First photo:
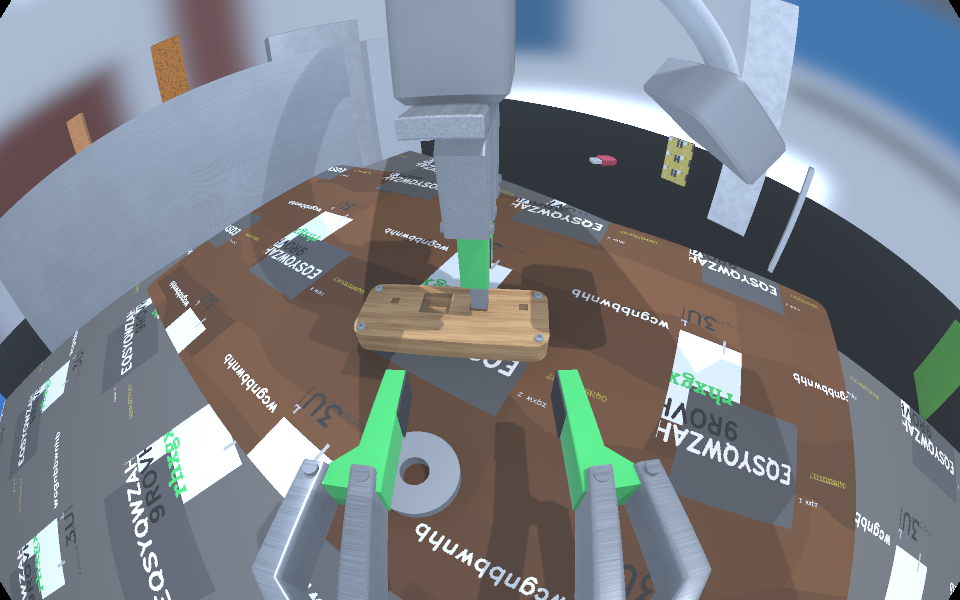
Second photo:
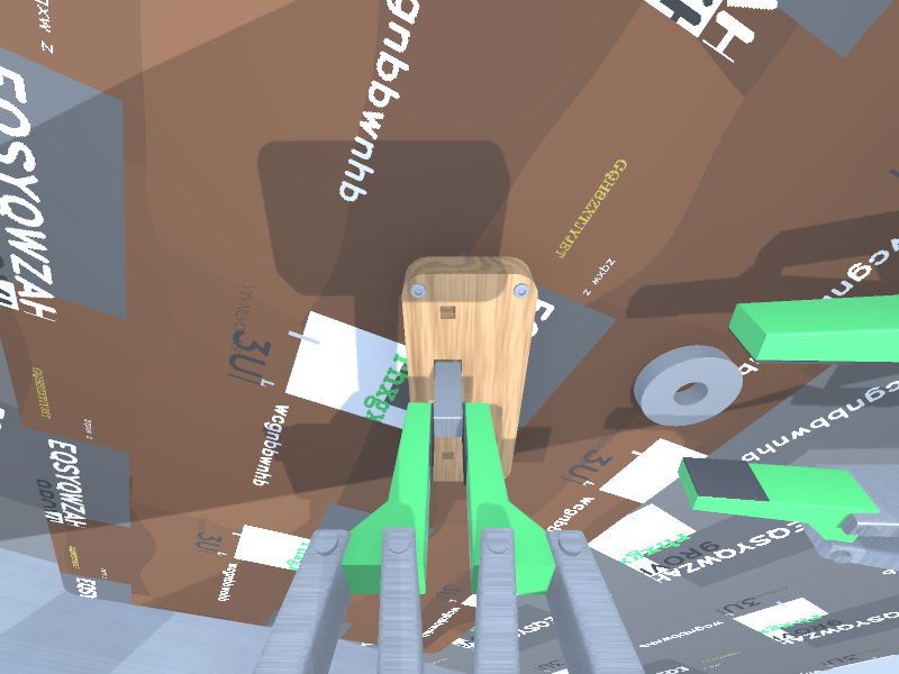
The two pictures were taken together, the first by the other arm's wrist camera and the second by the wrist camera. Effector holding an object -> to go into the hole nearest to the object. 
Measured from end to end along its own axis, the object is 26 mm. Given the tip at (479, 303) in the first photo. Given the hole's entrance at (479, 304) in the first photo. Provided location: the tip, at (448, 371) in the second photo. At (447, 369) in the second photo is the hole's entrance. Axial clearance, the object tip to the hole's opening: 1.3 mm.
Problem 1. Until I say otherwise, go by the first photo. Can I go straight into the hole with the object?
Yes. It's lined up and straight, so push it straight in.
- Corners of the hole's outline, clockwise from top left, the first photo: (471, 298), (488, 299), (487, 311), (469, 310)
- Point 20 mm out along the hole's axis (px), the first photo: (478, 276)
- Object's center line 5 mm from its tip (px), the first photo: (479, 296)
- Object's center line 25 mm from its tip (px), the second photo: (448, 425)
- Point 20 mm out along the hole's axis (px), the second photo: (447, 411)
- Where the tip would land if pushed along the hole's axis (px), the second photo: (448, 368)
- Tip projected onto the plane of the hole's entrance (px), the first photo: (480, 304)
